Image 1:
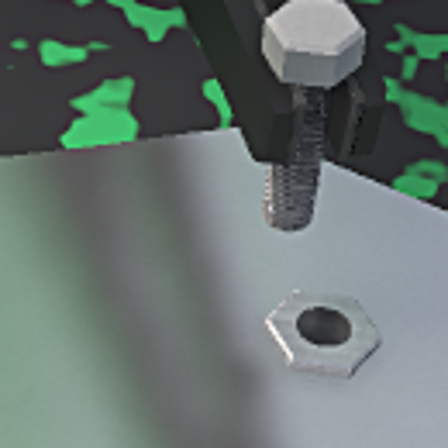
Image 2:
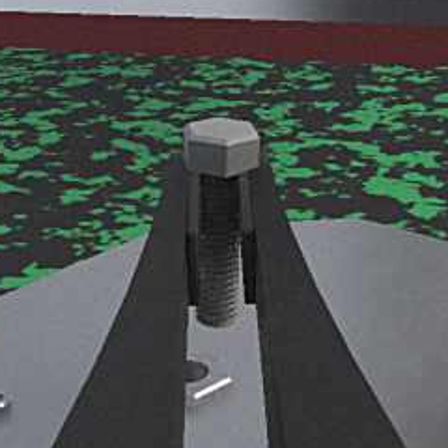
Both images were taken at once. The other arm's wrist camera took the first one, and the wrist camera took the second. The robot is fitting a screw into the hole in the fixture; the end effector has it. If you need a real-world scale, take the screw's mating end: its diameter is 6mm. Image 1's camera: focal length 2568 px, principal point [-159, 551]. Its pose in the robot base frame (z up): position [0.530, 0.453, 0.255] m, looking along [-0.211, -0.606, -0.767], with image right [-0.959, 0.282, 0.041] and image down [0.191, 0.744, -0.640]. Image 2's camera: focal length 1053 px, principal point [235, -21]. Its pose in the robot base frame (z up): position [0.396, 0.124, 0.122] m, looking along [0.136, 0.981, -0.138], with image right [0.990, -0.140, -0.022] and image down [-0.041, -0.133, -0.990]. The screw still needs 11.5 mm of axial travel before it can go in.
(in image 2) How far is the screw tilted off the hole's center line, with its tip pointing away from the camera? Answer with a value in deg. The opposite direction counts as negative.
2

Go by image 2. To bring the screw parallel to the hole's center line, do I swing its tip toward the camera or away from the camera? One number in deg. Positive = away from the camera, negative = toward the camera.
-2

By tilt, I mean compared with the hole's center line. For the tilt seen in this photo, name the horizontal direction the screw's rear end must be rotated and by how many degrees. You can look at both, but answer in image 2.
Left, 3°

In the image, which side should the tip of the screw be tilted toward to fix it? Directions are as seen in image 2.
Right

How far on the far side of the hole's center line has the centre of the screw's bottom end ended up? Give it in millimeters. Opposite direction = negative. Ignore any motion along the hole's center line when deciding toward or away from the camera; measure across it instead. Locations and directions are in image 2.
-7.1

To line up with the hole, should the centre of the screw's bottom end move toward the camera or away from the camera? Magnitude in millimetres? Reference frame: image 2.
7.1 mm away

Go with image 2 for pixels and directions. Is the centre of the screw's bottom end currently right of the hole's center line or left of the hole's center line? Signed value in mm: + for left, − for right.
-4.4

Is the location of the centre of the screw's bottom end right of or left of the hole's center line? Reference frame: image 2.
Right
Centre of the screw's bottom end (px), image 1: [286, 216]
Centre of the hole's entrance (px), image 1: [324, 326]
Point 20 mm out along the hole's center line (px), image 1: [357, 199]
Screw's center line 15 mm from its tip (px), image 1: [302, 112]
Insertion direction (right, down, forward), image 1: [-0.04, 0.64, 0.77]
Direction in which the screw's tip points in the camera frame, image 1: [0.01, 0.66, 0.75]
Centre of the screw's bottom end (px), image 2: [216, 318]
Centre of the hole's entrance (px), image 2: [186, 371]
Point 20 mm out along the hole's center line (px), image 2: [182, 240]
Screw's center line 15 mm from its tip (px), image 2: [219, 215]
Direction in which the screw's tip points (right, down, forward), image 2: [-0.03, 0.98, 0.18]
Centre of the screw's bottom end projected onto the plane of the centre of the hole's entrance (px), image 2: [218, 396]
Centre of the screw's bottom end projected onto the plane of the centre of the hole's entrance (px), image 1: [270, 288]
